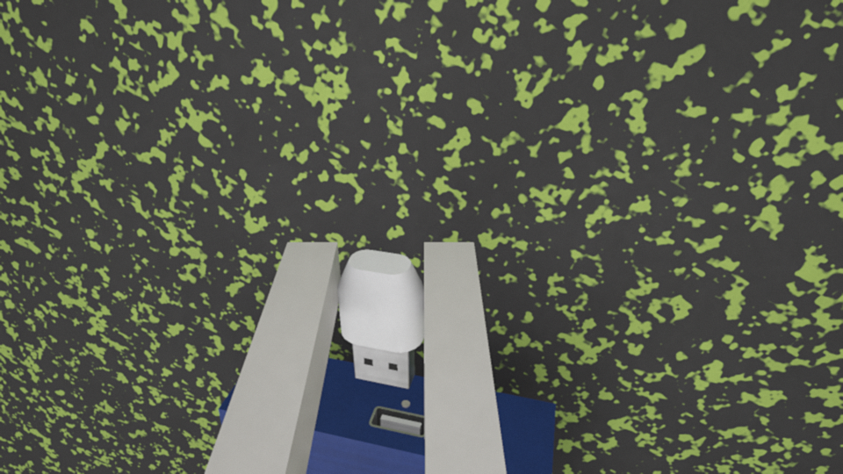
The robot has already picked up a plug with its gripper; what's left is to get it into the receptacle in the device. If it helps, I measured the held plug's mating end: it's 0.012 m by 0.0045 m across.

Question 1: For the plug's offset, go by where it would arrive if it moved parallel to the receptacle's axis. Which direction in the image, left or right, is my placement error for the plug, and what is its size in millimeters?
Left, 3.5 mm

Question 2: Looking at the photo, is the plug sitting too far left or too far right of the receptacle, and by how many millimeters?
Too far left, 3.5 mm

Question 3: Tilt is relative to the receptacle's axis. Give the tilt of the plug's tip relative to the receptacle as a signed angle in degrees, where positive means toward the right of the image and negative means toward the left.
+2.3°

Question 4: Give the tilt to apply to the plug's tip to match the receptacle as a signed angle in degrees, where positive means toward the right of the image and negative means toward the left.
-2.3°

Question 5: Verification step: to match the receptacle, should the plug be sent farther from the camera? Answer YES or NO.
YES

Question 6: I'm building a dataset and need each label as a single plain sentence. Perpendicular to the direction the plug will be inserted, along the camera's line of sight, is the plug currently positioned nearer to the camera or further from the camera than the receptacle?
It is positioned nearer to the camera.

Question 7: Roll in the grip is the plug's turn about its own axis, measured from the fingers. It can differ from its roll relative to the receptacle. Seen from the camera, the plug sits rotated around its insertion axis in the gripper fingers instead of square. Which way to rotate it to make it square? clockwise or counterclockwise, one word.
counterclockwise

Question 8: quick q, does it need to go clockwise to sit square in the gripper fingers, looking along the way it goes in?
no
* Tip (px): (385, 376)
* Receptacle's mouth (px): (399, 421)
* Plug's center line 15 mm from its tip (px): (382, 322)
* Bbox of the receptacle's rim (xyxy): [370, 407, 428, 435]
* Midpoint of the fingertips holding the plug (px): (381, 263)
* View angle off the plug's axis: 44.2°
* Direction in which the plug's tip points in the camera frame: [0.00, 0.84, 0.54]
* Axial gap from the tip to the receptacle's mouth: 17.6 mm
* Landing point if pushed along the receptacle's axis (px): (384, 432)
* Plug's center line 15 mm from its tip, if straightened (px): (385, 321)
